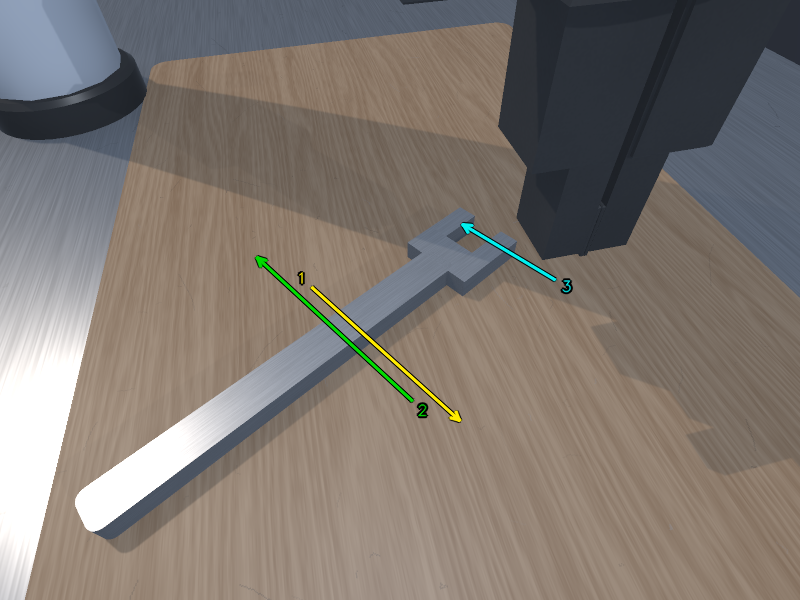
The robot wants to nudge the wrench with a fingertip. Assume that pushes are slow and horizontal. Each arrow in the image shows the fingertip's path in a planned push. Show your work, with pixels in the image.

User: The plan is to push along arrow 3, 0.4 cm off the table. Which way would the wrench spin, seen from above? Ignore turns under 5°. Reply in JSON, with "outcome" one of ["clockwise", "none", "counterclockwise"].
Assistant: Center of mass: (349, 331)
Path: (554, 279) to (463, 224)
Looking along the push, its line passes 7.5 cm right of the center of mass.
Pushing on the right turns it counterclockwise.
Answer: {"outcome": "counterclockwise"}
